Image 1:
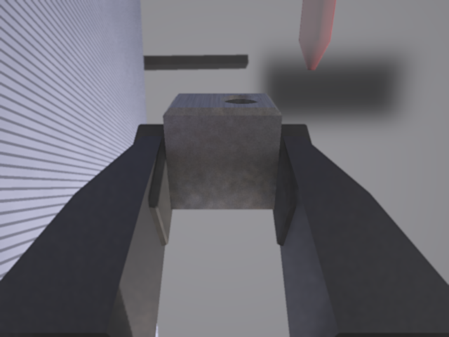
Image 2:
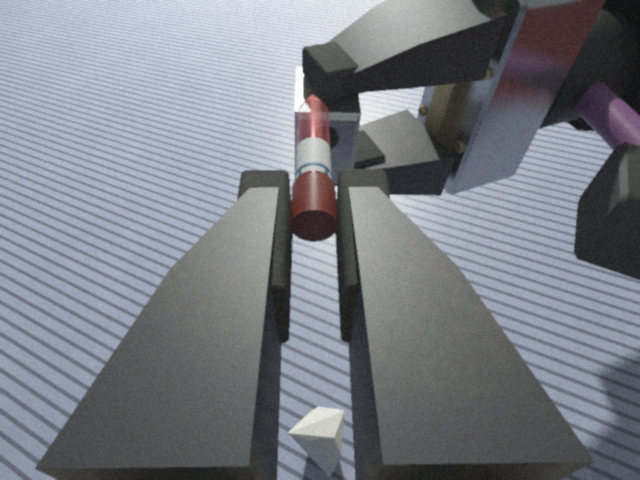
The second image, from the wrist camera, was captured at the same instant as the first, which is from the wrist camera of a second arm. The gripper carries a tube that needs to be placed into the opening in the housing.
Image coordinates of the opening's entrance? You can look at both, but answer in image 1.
(241, 99)

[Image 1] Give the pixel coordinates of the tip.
(310, 69)

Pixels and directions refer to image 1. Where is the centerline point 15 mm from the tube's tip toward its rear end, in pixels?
(317, 12)

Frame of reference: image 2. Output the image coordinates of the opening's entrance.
(324, 140)

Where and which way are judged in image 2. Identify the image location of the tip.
(312, 98)

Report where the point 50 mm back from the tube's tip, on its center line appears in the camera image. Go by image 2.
(313, 222)

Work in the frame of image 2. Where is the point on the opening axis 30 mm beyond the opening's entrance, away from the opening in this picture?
(326, 201)

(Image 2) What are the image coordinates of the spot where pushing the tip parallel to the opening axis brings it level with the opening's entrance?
(312, 84)

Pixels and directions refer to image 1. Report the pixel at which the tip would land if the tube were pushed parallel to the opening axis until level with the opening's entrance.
(307, 95)

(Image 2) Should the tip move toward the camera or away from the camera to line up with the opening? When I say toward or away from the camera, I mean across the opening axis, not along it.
away

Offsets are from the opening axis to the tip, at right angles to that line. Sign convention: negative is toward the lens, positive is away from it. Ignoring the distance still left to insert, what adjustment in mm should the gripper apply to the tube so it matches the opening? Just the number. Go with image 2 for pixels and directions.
21.0
